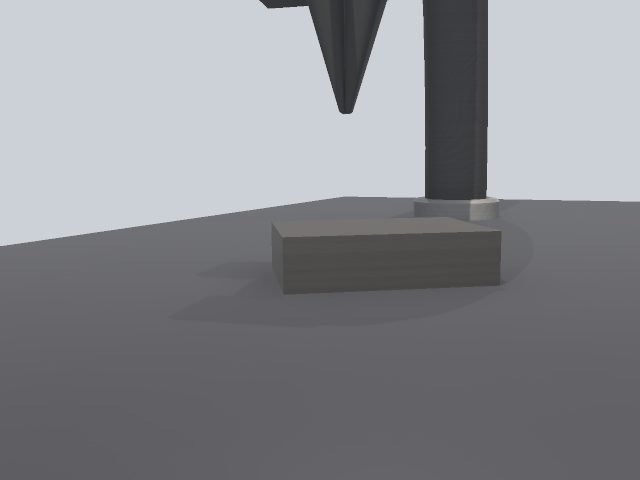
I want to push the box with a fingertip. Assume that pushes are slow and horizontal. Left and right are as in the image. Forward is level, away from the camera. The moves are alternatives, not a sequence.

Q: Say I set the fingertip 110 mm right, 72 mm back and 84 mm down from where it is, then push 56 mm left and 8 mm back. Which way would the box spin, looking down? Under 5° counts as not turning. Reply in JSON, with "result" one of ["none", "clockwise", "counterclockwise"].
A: {"result": "none"}

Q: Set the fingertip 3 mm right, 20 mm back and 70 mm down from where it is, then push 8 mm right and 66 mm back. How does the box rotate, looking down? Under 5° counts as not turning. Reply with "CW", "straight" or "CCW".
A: straight

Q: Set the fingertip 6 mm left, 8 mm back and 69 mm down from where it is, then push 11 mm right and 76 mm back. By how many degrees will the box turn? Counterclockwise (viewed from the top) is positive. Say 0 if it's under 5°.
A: 8

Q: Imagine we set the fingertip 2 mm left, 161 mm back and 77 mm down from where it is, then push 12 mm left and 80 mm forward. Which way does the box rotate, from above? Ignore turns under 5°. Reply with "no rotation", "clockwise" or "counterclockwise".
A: clockwise

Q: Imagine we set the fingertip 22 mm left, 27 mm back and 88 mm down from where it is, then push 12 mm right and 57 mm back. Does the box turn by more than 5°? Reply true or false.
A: true

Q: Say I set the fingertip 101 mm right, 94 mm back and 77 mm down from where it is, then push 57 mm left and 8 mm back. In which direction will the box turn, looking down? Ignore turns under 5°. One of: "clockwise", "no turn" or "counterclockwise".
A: clockwise

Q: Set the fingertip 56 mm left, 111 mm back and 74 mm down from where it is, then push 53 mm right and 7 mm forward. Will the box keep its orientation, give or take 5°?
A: No

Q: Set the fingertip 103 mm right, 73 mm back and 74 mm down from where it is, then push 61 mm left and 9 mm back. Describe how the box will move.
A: It slides along with almost no turn.

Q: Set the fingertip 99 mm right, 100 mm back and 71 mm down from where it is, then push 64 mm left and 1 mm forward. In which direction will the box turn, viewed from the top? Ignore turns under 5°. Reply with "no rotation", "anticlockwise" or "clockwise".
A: clockwise

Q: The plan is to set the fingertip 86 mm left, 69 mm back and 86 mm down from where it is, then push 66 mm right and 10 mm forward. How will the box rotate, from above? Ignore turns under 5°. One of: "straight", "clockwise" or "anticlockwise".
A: clockwise

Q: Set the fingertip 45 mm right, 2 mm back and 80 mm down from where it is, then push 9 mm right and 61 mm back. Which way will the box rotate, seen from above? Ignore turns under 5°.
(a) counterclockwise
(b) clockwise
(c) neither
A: b

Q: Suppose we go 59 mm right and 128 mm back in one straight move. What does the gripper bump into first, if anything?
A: Nothing

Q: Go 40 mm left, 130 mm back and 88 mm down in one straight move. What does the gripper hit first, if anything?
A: The box
